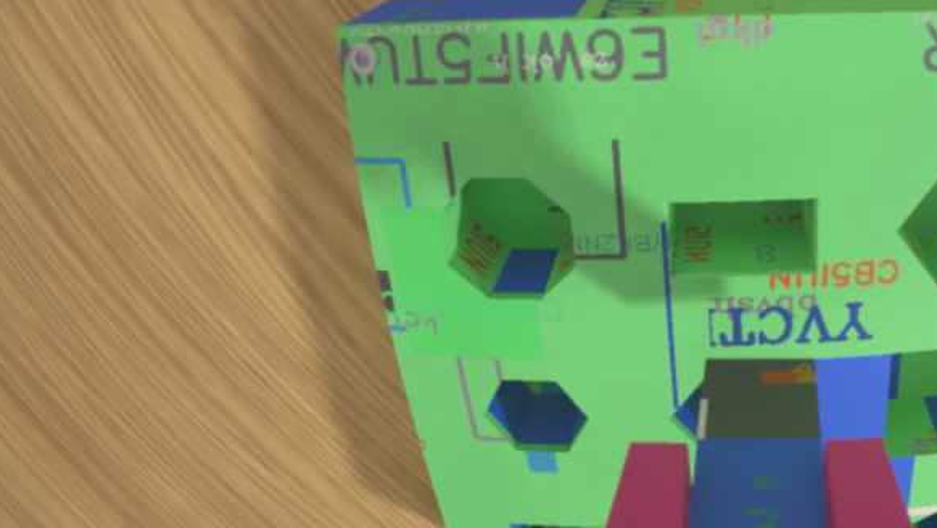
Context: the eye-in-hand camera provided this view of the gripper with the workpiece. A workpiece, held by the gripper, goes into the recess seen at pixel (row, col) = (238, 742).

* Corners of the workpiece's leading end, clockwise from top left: x=705, y=356, x=815, y=356, x=813, y=389, x=707, y=389
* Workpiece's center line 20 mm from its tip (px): x=759, y=449
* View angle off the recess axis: 27 degrees
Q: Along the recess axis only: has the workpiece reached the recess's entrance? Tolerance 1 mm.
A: No
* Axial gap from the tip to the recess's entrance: 0.012 m
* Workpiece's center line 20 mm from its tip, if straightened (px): x=766, y=444
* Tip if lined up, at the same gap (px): x=744, y=270
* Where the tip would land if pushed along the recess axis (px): x=757, y=337
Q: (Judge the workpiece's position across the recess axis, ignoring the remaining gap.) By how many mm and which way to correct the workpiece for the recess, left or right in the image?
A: 1 mm left
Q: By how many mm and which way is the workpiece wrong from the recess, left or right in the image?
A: 1 mm right
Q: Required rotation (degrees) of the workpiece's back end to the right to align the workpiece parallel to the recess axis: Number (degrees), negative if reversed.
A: 4
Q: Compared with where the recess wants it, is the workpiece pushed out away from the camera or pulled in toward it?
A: Pushed out
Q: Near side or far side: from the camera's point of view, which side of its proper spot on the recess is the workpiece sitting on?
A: Far side
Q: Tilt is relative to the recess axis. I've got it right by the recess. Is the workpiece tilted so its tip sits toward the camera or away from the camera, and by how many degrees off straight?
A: Tip toward the camera, 3°
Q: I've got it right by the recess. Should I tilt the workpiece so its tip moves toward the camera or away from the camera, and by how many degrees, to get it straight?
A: Tip away from the camera, 3°
